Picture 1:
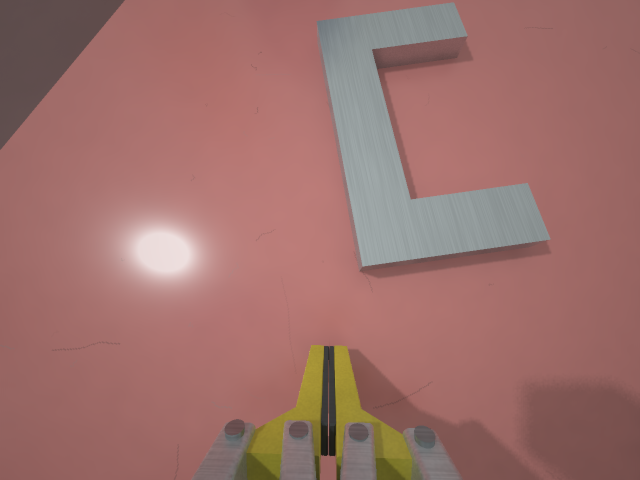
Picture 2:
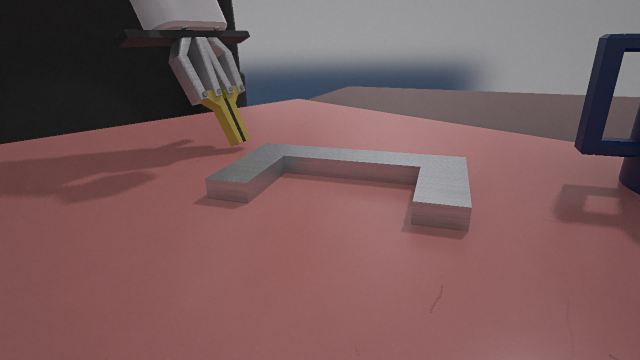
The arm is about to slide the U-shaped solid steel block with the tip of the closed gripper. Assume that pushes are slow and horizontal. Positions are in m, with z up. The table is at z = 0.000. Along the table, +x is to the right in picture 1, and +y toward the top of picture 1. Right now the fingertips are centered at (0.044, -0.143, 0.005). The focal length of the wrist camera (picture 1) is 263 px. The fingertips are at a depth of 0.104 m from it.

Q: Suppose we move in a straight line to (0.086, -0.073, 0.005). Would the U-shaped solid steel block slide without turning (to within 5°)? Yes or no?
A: No
